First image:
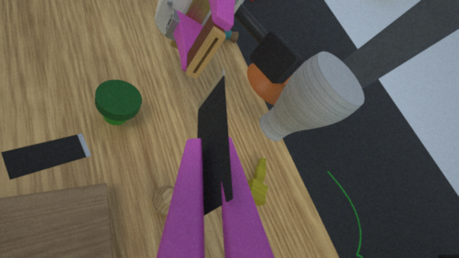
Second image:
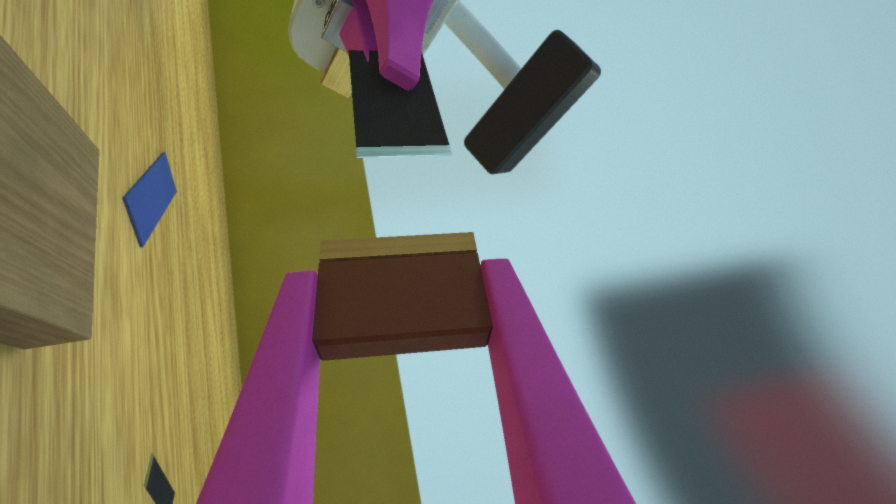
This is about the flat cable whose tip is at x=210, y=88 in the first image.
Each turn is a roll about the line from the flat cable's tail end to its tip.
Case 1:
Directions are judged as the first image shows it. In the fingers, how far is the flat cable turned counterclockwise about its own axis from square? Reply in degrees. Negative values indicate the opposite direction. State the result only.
-30
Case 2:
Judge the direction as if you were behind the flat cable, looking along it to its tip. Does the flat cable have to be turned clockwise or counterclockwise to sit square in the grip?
Counterclockwise
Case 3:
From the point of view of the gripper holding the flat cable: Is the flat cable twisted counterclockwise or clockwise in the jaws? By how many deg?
30 degrees clockwise
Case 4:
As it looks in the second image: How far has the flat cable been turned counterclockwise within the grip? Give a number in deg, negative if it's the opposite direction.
30
